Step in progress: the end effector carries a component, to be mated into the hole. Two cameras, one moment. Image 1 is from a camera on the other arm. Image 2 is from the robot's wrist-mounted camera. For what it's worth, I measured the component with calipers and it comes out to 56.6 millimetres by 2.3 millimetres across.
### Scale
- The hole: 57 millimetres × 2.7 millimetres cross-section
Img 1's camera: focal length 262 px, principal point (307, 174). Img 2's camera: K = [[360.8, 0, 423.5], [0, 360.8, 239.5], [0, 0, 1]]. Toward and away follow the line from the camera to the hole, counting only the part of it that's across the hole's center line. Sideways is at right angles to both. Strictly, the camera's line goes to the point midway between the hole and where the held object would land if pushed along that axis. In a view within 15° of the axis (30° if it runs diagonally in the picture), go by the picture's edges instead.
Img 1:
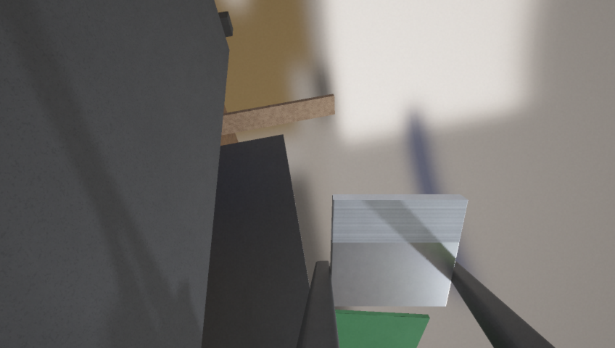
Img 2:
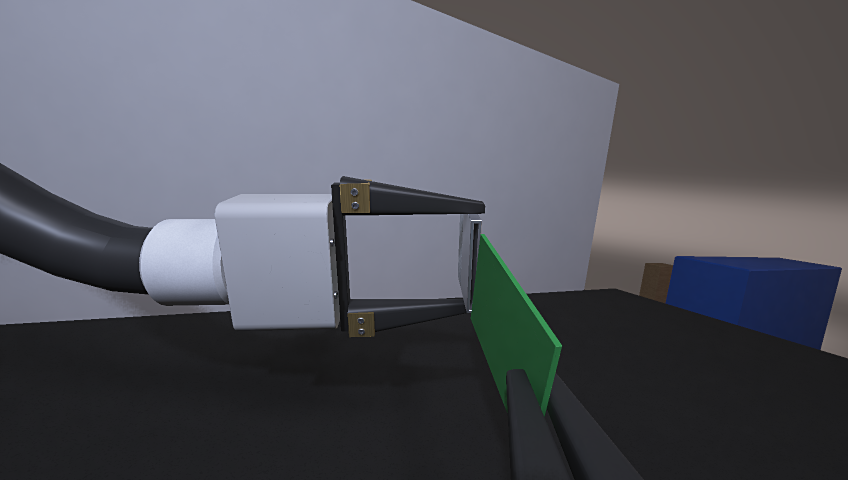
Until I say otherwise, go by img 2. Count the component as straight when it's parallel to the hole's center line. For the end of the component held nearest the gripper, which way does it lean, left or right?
right
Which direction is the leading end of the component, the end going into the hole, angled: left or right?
left
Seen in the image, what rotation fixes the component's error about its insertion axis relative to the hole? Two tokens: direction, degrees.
anticlockwise 2
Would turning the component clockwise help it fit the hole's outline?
No.
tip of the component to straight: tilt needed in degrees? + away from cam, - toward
+8°
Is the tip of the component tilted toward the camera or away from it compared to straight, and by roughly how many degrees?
Toward the camera, 8°
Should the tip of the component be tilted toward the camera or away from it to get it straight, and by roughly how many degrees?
Away from the camera, 8°
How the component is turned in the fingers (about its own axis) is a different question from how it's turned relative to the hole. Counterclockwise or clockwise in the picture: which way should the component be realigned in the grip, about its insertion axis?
counterclockwise
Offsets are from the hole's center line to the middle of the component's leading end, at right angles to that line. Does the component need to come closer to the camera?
Yes.
